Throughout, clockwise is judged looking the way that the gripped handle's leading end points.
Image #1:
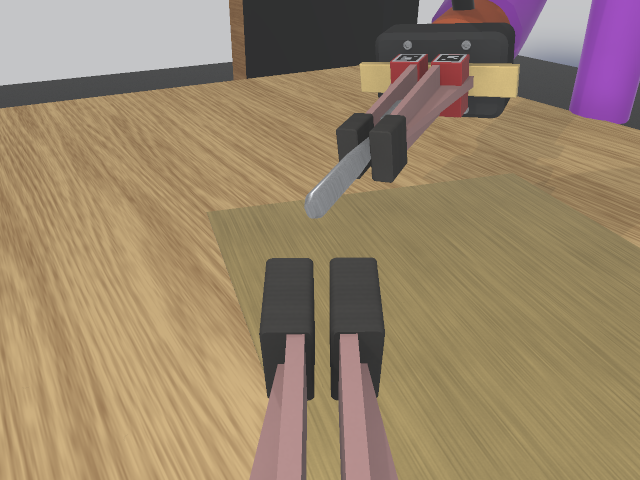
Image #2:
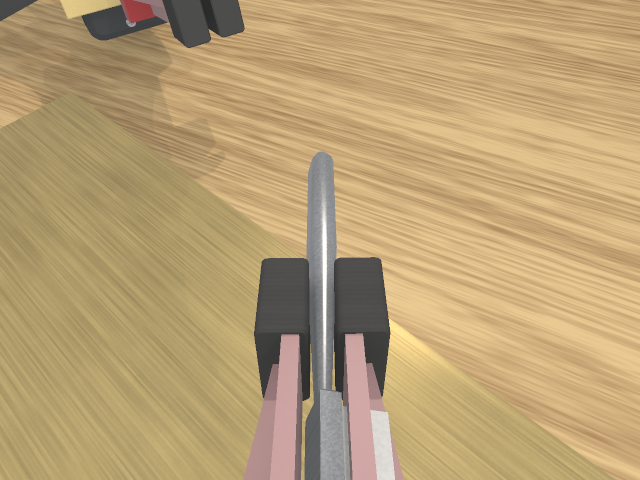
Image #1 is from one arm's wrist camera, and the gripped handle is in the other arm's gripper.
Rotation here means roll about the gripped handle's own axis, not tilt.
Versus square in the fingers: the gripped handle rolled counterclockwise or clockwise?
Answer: clockwise
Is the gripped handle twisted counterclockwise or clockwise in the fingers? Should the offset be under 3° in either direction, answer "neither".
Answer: clockwise
